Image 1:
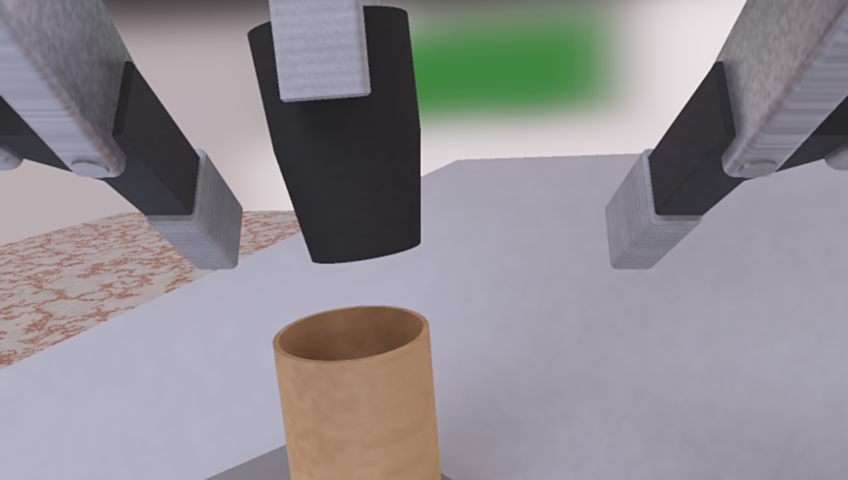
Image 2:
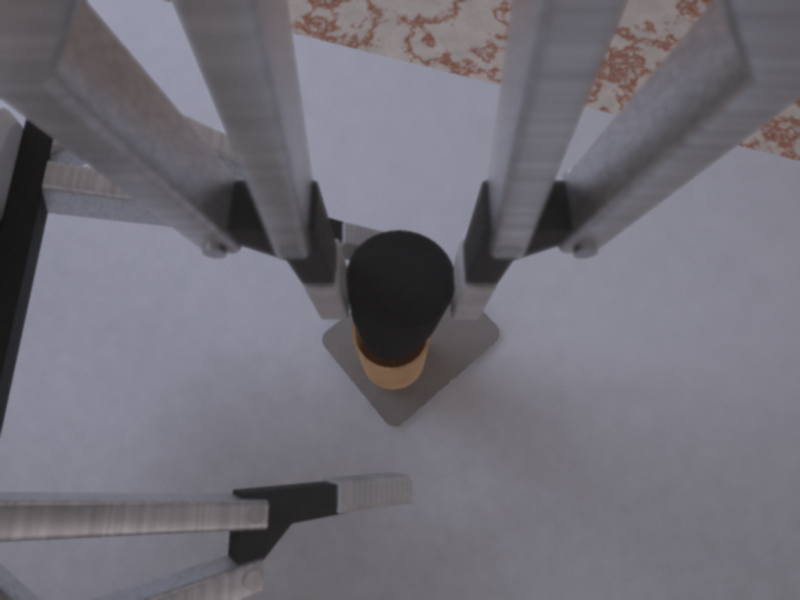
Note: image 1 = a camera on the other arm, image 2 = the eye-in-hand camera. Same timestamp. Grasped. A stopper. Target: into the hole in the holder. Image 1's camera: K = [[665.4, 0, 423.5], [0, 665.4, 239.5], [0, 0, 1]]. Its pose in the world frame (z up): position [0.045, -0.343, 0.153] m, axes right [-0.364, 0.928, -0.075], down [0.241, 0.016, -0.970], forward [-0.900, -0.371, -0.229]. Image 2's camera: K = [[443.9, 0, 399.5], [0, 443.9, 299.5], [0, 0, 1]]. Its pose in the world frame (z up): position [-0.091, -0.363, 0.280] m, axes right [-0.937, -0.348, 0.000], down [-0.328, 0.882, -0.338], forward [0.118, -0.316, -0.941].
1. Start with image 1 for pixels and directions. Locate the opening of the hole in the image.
(351, 331)
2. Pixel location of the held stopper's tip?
(366, 251)
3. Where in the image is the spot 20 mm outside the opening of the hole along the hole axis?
(341, 238)
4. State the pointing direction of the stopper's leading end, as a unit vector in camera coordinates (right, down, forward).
[0.15, 0.98, 0.15]
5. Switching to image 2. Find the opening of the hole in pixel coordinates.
(391, 331)
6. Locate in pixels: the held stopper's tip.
(391, 331)
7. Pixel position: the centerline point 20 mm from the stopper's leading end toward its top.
(395, 310)
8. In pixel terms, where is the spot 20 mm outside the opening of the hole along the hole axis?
(390, 317)
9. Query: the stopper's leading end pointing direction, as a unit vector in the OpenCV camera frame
[-0.08, 0.41, 0.91]
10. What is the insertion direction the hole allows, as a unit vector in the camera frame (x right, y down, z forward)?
[0.00, 0.34, 0.94]
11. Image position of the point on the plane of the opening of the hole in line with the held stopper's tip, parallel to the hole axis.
(392, 342)
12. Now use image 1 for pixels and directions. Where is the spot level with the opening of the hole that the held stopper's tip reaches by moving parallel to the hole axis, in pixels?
(374, 329)
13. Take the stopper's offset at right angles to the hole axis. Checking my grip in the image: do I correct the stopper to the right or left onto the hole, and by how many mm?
Left, 4.7 mm
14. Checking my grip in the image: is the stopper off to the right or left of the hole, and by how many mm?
Right, 4.7 mm
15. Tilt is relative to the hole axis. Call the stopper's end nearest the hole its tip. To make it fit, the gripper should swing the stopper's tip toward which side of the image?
Left
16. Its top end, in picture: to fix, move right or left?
right
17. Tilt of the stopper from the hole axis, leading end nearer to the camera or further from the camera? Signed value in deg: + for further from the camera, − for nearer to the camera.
-5
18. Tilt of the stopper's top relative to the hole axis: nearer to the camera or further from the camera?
further
